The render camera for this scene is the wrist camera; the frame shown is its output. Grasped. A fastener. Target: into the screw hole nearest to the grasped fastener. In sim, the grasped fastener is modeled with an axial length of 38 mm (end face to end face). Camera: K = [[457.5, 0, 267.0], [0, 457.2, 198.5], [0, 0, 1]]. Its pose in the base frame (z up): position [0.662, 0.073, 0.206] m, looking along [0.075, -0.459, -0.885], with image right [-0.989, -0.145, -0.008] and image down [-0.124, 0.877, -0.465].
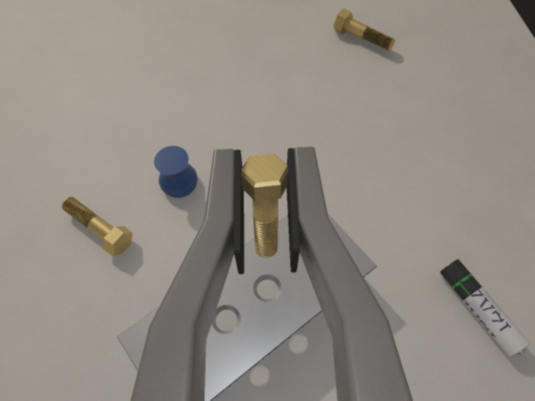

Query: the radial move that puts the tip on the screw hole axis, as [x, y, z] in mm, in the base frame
[-0.2, 1.7, 0.0]
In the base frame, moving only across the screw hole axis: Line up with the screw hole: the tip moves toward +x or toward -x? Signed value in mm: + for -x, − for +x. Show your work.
Move to the right ≈ -0.1 mm, along [-0.98, -0.17, 0.00]
Move further from the camera ≈ -1.7 mm, along [0.17, -0.98, 0.00]
x: -0.1 × -0.98 + -1.7 × 0.17 = -0.2 mm
Answer: 0.2
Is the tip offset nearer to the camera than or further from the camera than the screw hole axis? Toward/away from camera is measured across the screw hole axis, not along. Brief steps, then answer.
Tip at (266, 248), screw hole at (267, 288)
Gap along the axis ≈ 39.6 mm
Pushed straight in, it lands at (267, 284)
Its miss has a component of 4.0 px further from the camera
Scale that way ≈ 2.36 px/mm
Offset = 4.0 / 2.36 = 1.7 mm
Answer: Further
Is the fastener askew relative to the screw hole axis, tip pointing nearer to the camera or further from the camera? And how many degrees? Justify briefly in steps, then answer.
If it were straight, the fastener would be seen about 21° from end-on
It's seen about 36° from end-on
Its back end leans 36 - 21 = 15° further from the camera, so its tip points nearer to the camera
Answer: 15° nearer
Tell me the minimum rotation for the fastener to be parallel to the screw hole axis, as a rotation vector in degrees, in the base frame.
[-14, -2, 0]
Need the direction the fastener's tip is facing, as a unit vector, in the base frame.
[-0.04, 0.25, -0.97]
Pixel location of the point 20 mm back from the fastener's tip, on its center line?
(265, 210)
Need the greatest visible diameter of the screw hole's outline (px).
21
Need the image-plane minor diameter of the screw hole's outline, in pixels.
20
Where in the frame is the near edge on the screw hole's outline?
(267, 298)
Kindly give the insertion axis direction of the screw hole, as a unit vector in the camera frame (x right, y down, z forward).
[0.01, 0.46, 0.89]
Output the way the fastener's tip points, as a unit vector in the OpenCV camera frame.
[0.01, 0.67, 0.74]
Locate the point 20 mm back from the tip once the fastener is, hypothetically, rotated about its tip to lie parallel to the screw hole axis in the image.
(265, 224)
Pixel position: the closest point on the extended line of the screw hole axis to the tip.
(266, 253)
